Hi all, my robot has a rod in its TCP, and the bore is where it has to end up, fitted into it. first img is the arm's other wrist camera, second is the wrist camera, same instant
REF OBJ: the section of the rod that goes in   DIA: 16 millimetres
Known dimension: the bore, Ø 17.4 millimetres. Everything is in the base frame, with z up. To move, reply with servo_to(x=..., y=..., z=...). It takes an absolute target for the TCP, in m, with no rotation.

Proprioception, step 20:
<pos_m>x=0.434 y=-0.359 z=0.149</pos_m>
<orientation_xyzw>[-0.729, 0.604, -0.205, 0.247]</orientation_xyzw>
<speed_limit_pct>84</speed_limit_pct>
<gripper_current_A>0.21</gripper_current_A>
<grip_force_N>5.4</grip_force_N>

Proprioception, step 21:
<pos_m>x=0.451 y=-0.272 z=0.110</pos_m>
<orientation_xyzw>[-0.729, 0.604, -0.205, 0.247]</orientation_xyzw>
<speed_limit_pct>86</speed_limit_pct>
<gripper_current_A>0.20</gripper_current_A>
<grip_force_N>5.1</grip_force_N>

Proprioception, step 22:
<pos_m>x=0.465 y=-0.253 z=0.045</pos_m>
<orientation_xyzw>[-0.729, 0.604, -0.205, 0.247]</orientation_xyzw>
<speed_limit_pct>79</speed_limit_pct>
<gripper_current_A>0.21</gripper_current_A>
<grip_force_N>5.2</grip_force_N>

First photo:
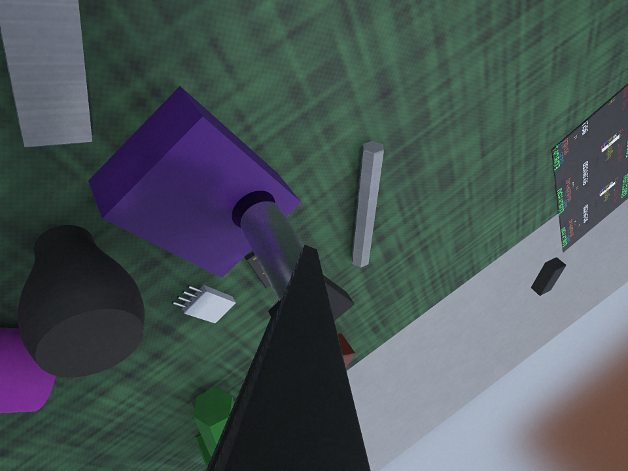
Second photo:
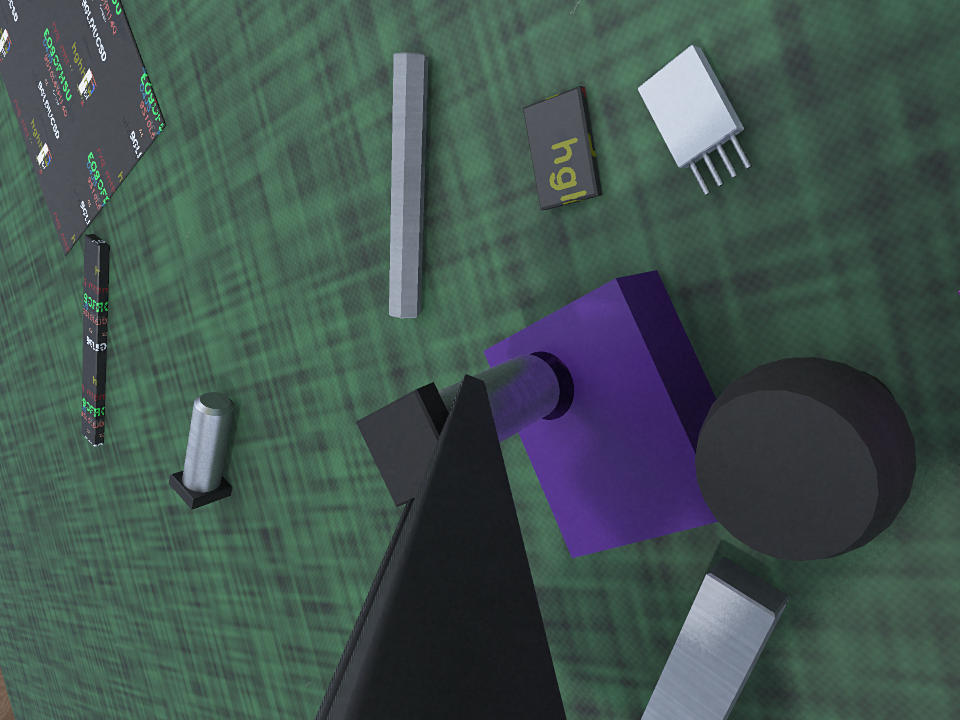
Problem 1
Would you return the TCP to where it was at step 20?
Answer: servo_to(x=0.434, y=-0.359, z=0.149)

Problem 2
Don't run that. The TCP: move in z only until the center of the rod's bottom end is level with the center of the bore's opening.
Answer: servo_to(x=0.465, y=-0.253, z=0.042)

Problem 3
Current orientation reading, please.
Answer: [-0.729, 0.604, -0.205, 0.247]
